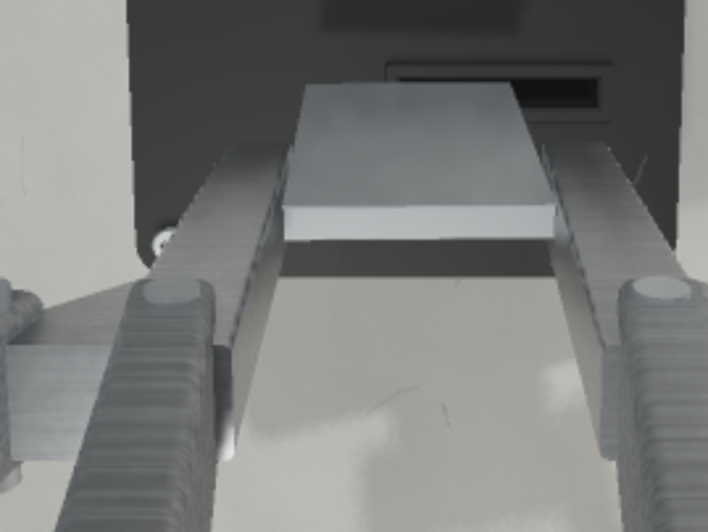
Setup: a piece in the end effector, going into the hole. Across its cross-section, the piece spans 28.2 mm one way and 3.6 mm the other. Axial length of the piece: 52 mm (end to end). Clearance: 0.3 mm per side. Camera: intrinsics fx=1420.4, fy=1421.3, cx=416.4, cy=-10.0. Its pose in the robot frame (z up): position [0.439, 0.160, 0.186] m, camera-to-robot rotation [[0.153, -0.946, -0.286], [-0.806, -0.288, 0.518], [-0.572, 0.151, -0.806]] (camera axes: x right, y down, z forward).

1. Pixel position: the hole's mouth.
[498, 94]
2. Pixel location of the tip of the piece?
[408, 95]
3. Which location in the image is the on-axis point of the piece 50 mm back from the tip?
[419, 215]
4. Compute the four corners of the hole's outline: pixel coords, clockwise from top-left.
[400, 80], [598, 80], [597, 108], [400, 108]
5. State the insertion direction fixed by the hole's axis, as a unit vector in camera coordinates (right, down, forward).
[0.00, -0.18, 0.98]
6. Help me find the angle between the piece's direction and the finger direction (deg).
2°
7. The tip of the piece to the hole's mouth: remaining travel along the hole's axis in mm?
10 mm
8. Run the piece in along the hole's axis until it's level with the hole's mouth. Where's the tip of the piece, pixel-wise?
[408, 77]
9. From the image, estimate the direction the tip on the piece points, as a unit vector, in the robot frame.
[-0.12, 0.58, -0.80]
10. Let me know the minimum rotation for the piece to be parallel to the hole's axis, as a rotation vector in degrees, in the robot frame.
[-2, -1, 0]
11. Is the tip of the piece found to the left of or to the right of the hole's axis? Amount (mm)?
Left, 13 mm
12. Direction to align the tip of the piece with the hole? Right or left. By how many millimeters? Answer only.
Right, 13 mm
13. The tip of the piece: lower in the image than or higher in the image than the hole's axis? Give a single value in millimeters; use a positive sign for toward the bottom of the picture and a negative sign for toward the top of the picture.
-3
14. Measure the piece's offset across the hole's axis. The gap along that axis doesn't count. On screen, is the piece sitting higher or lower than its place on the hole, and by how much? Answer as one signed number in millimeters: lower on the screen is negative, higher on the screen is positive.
+3 mm
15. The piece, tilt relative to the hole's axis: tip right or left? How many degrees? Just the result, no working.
Left, 2°
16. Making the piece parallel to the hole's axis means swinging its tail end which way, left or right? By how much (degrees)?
Left, 2°
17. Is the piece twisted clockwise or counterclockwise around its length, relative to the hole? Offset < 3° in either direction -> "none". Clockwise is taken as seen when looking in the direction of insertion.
none
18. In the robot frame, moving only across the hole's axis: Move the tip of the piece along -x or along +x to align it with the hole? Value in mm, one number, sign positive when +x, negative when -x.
0
